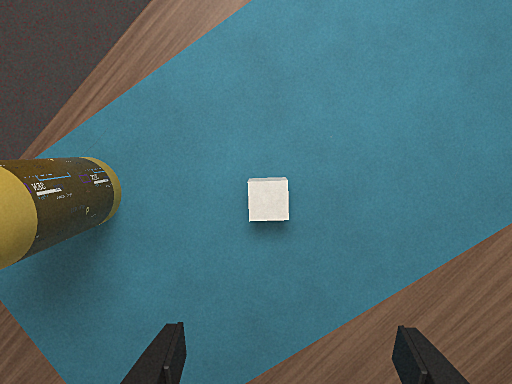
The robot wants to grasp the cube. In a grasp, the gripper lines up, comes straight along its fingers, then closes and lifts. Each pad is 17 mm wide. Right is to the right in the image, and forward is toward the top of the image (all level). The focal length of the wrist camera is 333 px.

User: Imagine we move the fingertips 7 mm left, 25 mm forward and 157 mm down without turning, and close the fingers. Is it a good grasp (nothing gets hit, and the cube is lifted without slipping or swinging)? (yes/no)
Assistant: yes
